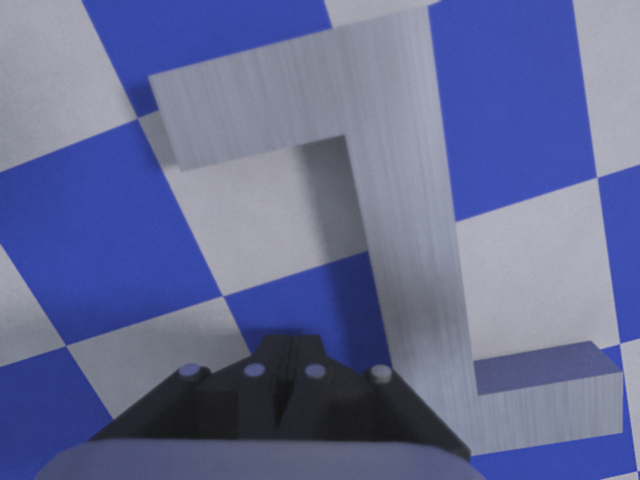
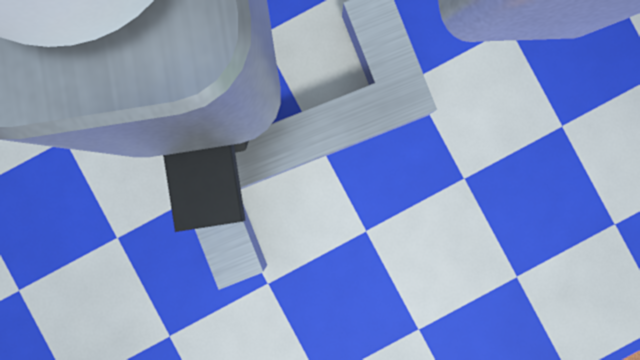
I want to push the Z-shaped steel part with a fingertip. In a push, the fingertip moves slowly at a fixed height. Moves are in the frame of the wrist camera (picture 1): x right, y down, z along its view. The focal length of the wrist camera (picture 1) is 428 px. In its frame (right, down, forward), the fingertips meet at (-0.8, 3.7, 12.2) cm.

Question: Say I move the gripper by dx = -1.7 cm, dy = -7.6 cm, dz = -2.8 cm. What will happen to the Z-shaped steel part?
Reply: It slides, and turns clockwise by about 15° (seen from above).

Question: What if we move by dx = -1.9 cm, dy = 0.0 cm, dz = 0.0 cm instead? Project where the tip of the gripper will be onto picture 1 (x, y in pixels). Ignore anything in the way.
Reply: (227, 370)

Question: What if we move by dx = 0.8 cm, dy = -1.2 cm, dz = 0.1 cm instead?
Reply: (321, 328)
